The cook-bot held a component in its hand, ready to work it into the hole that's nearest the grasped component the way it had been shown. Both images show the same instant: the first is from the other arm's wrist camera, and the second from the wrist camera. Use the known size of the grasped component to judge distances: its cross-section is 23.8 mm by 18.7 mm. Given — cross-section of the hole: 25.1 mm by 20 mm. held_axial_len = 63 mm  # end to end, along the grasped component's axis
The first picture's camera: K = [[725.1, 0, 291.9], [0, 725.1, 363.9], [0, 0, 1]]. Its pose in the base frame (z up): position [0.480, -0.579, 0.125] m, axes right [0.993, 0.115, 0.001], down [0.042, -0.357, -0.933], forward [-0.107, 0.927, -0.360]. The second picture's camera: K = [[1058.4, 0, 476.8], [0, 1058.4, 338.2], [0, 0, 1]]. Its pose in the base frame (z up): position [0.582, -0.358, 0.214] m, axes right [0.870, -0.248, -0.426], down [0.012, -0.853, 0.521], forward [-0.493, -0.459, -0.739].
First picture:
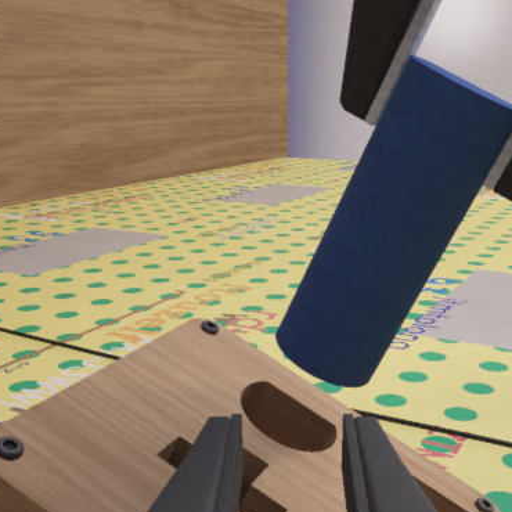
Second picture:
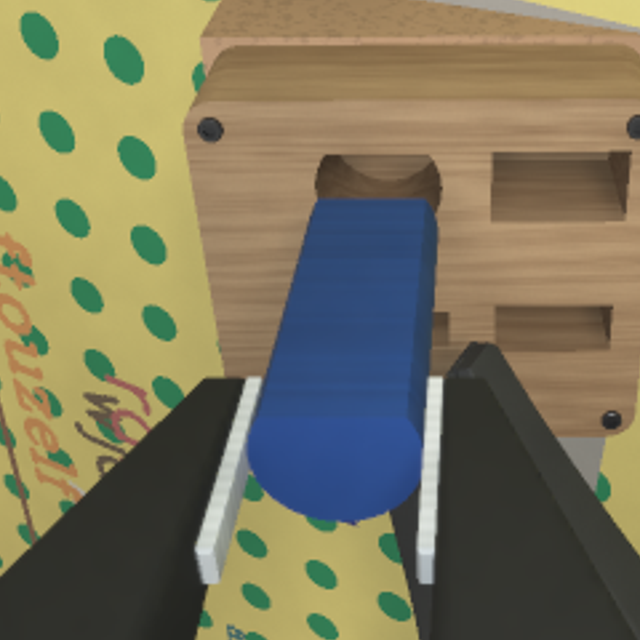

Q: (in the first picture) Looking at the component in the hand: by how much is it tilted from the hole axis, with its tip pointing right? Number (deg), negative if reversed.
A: 1
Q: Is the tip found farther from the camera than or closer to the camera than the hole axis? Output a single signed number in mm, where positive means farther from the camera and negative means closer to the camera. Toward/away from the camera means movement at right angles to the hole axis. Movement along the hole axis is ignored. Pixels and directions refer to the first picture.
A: 0
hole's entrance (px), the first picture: (289, 414)
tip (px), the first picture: (323, 354)
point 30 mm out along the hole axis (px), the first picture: (345, 312)
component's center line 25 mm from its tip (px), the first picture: (374, 259)
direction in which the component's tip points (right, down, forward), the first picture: [-0.40, 0.79, 0.46]
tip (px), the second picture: (373, 232)
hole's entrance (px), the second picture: (378, 188)
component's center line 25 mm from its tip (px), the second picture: (361, 305)
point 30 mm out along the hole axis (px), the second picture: (368, 268)
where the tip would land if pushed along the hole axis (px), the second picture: (379, 186)
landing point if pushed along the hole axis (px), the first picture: (291, 414)
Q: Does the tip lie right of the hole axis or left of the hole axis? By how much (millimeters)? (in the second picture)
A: 0 mm
